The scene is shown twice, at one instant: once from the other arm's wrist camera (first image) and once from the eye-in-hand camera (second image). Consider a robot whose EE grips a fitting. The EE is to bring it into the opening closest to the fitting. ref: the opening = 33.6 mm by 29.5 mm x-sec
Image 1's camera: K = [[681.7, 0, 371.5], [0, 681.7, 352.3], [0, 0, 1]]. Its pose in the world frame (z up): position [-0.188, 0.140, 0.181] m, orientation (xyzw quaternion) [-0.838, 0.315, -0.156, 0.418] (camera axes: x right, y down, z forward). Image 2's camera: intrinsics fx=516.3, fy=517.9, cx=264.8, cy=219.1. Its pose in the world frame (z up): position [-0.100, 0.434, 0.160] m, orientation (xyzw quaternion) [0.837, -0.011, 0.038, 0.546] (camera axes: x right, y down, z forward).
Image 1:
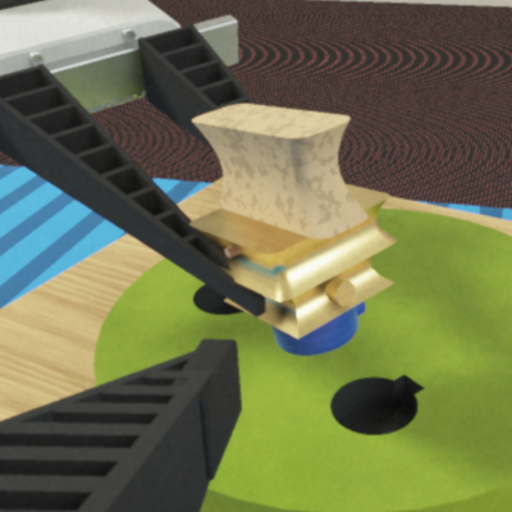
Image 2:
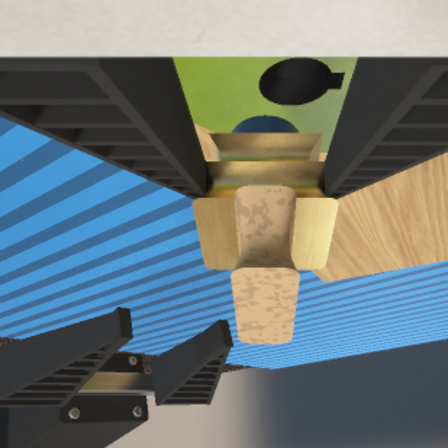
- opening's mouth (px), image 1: (374, 404)
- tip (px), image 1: (317, 333)
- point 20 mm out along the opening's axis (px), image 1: (374, 357)
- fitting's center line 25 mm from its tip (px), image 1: (299, 259)
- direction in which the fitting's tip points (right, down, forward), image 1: [0.17, 0.83, 0.54]
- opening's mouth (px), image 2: (295, 83)
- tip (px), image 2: (265, 140)
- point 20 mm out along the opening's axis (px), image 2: (301, 125)
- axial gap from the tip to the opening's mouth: 31.4 mm
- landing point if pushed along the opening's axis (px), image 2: (259, 68)
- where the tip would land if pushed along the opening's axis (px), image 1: (322, 410)

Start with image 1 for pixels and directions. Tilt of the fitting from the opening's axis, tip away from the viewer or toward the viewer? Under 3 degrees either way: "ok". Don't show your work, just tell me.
toward

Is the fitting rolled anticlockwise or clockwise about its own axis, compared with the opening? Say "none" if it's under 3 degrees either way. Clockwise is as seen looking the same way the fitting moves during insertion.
none

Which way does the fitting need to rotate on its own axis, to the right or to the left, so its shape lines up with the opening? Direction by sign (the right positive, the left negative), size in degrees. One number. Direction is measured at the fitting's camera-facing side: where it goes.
-1

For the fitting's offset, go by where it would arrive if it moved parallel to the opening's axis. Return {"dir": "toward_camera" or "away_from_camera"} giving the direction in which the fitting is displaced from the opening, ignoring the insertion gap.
{"dir": "toward_camera"}

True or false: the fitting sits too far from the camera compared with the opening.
False

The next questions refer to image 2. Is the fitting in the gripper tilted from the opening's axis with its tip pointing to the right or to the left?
right
